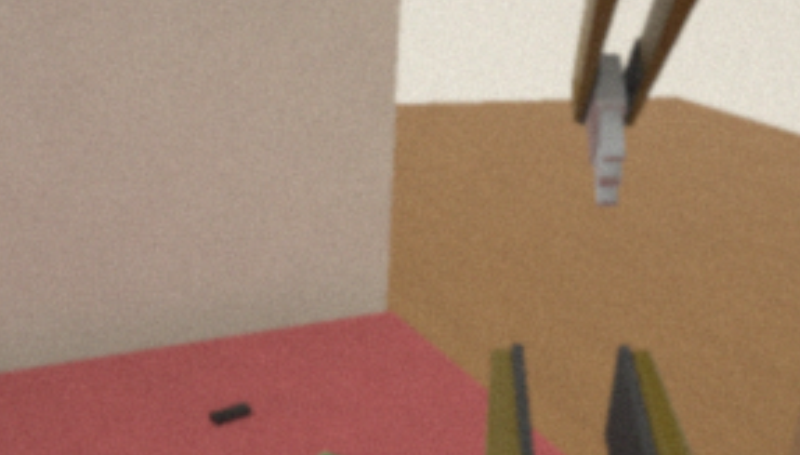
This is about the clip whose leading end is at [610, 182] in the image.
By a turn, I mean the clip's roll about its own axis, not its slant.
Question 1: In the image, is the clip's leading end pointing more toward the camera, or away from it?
Toward
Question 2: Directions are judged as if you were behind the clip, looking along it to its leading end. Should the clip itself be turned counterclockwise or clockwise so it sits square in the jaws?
Counterclockwise
